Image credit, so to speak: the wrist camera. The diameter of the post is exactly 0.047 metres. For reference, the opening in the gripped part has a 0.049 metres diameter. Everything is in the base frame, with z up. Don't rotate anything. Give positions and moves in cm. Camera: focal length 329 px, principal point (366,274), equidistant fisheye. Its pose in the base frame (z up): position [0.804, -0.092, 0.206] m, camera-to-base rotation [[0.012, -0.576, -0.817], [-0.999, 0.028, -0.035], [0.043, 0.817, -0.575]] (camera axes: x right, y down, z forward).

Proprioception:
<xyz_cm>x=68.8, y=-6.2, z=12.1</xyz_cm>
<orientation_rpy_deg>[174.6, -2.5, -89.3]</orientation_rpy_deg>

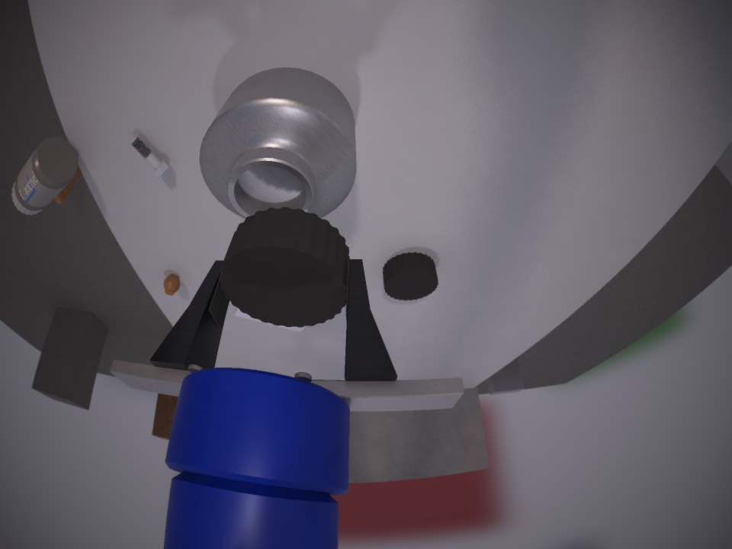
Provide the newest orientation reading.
[174.6, -2.5, -89.3]
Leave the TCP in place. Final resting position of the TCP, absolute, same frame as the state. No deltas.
x=68.8, y=-6.2, z=12.1
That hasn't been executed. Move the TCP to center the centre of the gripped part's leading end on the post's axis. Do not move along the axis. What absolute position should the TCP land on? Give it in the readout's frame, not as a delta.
x=69.4, y=-4.8, z=12.1
